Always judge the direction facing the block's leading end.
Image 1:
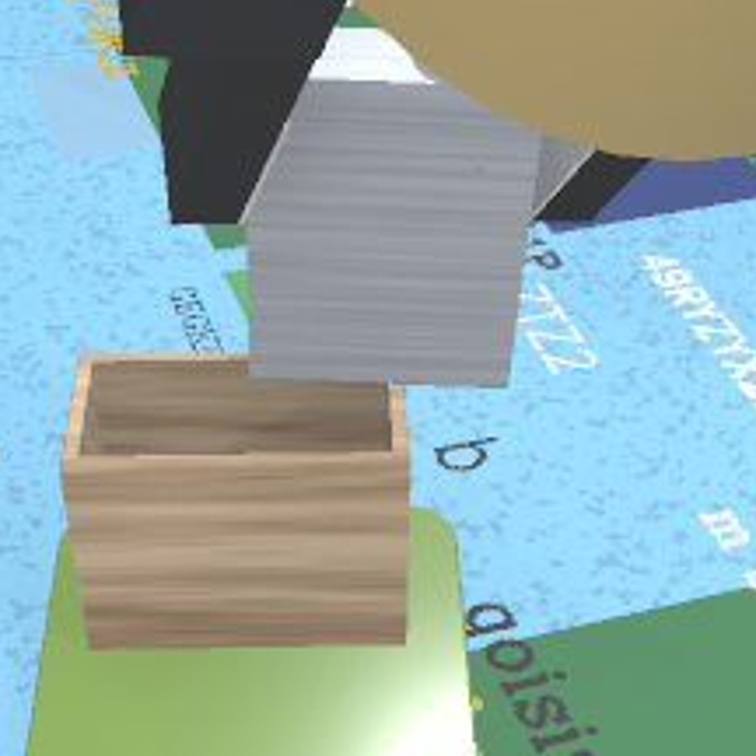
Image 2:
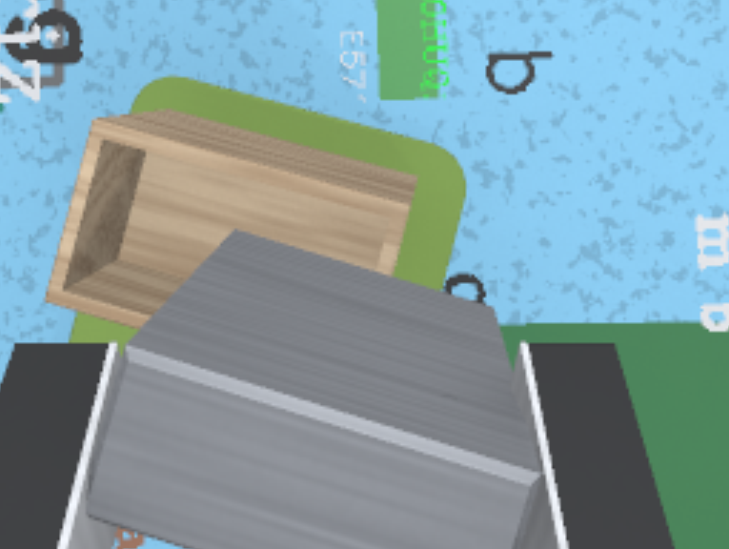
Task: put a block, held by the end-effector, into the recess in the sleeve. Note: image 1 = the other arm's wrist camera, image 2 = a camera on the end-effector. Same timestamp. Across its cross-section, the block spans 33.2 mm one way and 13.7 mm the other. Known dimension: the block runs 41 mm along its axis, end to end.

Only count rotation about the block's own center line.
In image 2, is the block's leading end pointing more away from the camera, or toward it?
away
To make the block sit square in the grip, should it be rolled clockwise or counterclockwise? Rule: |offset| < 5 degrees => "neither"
clockwise
